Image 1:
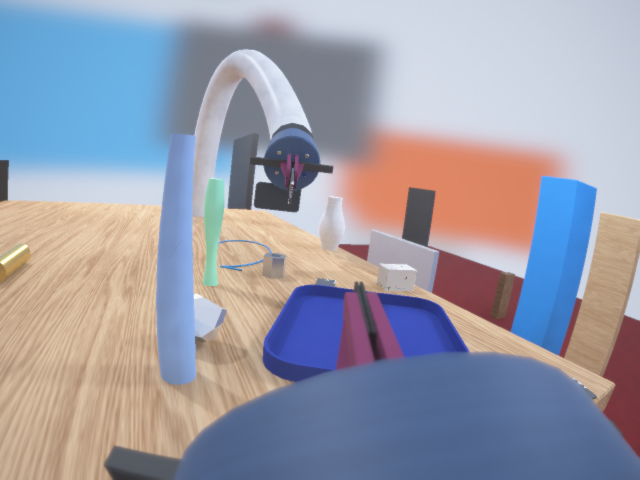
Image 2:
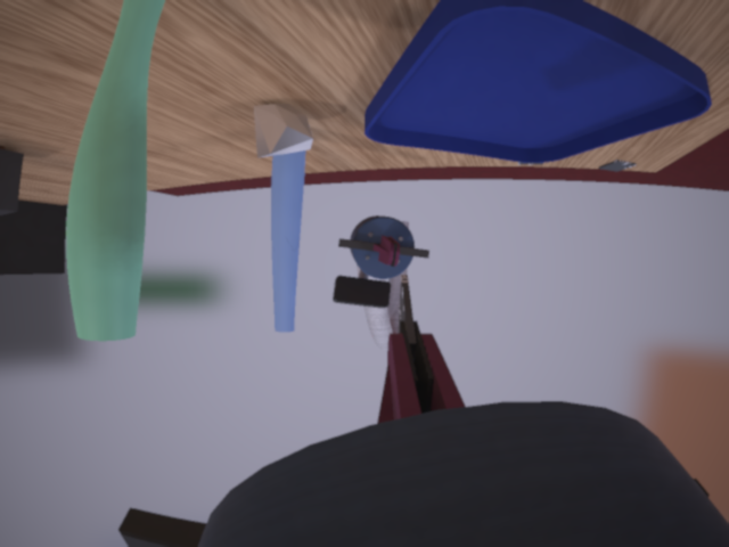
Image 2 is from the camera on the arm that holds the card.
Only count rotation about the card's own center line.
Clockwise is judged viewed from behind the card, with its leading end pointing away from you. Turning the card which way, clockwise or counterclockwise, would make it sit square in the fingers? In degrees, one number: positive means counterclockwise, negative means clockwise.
-1

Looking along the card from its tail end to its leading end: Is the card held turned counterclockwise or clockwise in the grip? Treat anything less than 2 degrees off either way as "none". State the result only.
none
